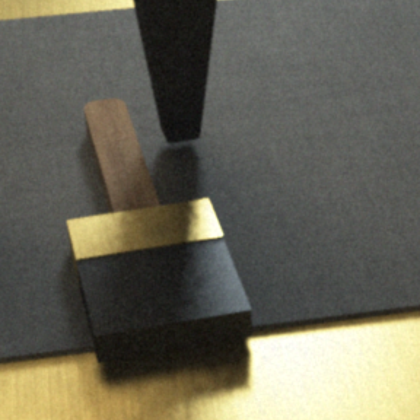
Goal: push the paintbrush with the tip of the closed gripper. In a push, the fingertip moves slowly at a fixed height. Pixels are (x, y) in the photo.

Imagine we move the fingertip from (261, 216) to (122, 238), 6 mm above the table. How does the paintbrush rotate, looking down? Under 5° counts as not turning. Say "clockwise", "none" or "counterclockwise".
none
